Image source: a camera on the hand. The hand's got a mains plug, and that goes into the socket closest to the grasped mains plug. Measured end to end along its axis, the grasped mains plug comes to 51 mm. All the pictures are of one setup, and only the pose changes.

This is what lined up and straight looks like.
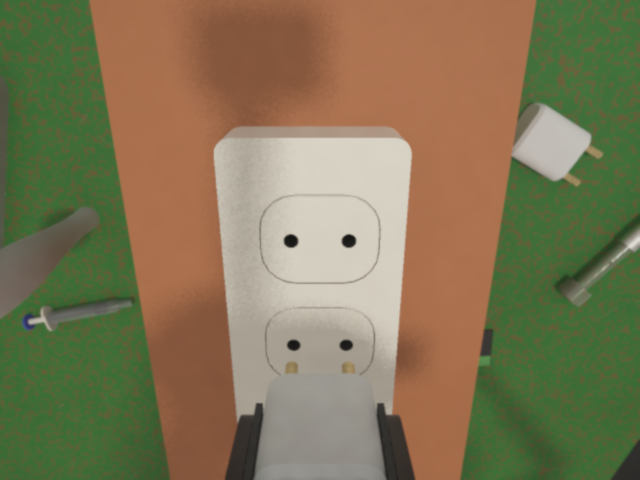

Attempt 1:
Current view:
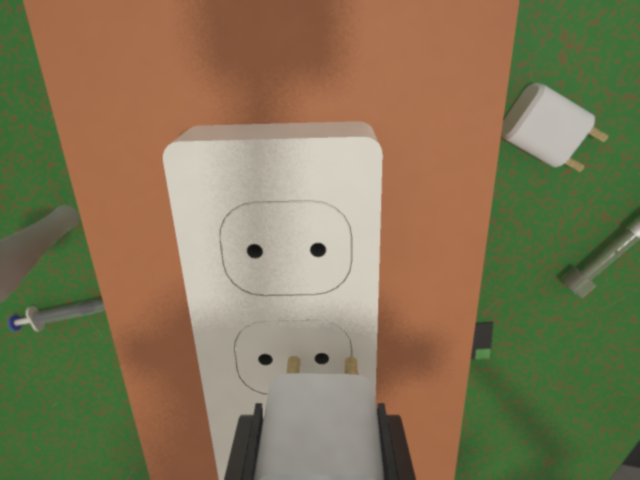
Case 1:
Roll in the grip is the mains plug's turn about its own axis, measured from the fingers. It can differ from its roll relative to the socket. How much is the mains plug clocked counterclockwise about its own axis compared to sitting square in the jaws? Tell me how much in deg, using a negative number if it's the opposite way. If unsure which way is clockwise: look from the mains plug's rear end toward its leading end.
0.1
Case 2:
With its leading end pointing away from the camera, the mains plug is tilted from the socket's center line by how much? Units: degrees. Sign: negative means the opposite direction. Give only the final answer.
-3.0
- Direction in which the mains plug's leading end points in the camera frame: [0.02, -0.47, 0.88]
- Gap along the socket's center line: 0 mm

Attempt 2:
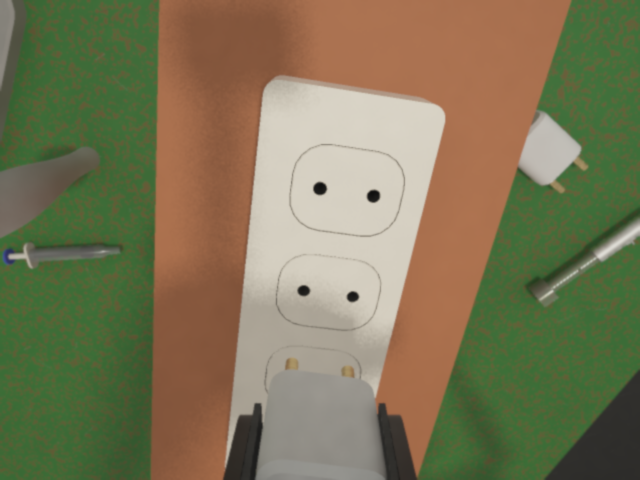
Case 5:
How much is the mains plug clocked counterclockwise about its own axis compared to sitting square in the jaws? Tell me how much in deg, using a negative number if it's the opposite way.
-9.7
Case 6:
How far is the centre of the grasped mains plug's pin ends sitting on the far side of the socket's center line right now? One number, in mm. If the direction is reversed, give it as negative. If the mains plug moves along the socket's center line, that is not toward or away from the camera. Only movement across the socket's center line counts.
12
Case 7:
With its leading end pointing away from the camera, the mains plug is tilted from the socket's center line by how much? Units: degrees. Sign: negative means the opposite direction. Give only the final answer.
0.4
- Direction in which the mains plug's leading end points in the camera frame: [0.00, -0.38, 0.92]
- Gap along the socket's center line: 28 mm

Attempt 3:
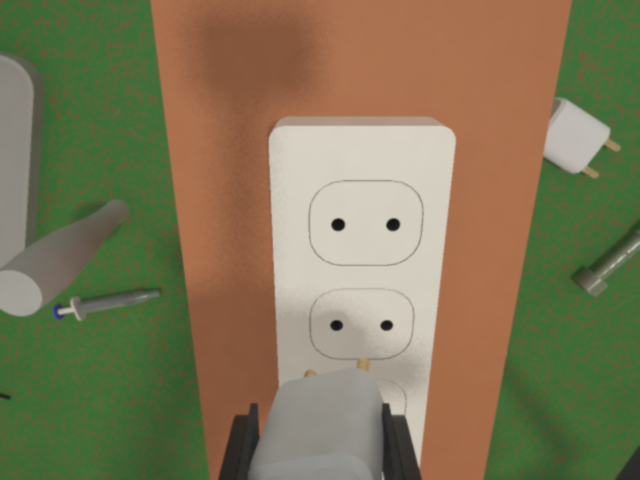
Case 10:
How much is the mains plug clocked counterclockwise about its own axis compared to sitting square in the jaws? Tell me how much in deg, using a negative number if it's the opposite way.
20.5
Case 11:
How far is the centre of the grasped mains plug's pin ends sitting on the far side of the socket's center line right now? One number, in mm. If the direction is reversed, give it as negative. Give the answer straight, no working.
2
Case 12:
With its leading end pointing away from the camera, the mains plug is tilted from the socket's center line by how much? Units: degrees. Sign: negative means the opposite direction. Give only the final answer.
2.9
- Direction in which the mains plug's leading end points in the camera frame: [0.16, -0.35, 0.92]
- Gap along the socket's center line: 22 mm

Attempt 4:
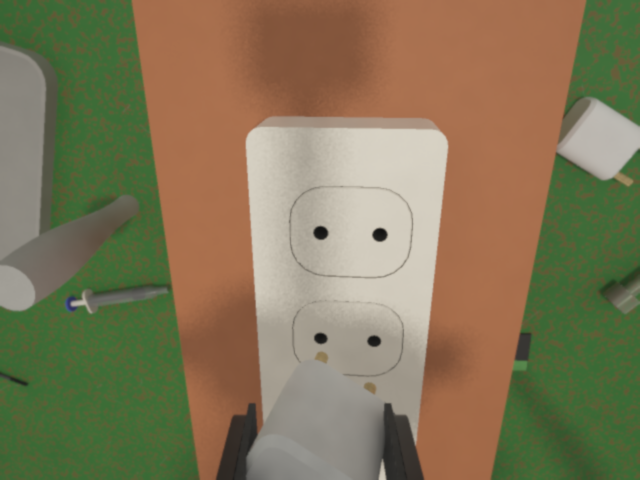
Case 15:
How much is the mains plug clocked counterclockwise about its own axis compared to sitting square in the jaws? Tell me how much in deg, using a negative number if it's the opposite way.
-29.0
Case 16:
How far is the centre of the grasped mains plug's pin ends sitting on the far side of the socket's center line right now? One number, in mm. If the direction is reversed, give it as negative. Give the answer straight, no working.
5
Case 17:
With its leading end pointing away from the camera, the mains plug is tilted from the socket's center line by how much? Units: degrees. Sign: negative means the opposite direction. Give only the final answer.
4.3
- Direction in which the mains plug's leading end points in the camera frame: [0.25, -0.31, 0.92]
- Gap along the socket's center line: 11 mm

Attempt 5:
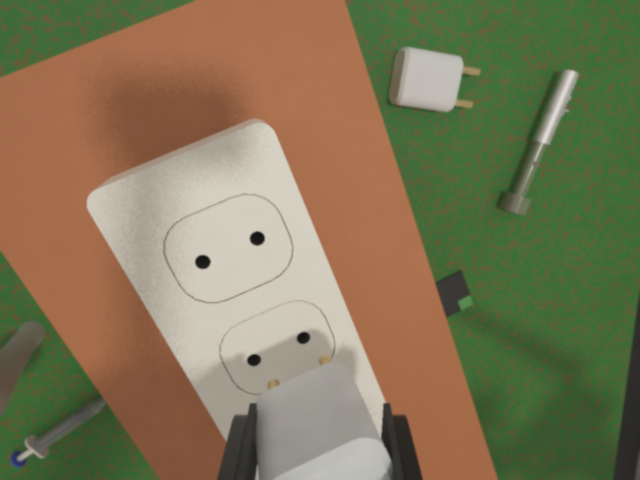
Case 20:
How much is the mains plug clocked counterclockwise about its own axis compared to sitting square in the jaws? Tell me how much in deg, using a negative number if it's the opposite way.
22.0
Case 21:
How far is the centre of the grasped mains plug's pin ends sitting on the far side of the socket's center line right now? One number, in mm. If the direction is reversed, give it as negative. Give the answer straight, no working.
5
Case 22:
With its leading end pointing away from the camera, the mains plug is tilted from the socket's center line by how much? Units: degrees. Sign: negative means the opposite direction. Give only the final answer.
0.0
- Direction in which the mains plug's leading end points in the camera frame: [-0.19, -0.30, 0.93]
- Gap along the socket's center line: 10 mm

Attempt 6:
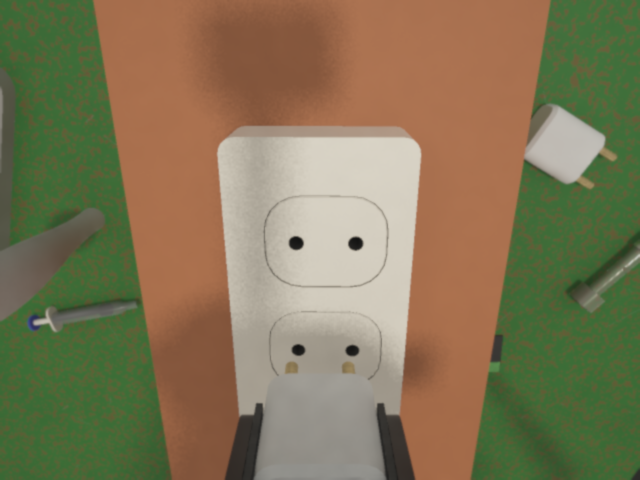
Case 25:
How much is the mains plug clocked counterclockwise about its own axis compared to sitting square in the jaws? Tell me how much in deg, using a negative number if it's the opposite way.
0.0
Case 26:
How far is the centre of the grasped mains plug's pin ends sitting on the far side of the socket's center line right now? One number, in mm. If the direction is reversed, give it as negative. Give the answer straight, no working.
1
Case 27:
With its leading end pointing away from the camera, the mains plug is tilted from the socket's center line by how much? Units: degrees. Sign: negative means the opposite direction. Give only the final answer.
-0.3
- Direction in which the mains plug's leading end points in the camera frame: [0.00, -0.38, 0.92]
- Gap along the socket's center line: 7 mm

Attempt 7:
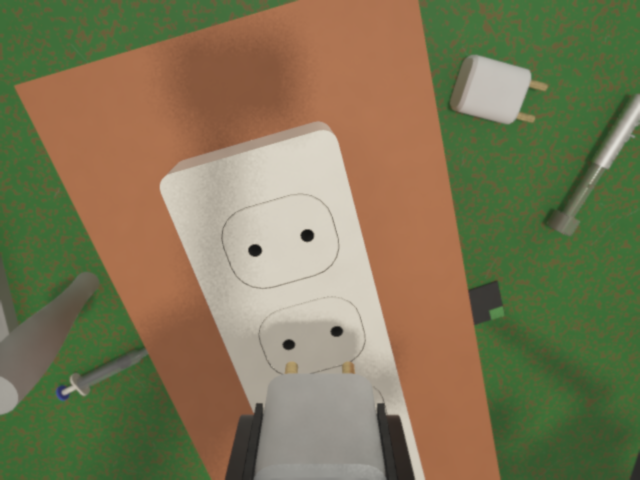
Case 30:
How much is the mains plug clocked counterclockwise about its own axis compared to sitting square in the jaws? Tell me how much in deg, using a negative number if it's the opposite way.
0.0
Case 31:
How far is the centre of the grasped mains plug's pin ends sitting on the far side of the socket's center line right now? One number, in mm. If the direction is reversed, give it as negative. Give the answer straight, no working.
-2
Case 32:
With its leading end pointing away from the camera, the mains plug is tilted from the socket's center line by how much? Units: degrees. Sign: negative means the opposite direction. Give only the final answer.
-0.7
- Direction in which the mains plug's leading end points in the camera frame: [0.00, -0.38, 0.92]
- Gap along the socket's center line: 21 mm
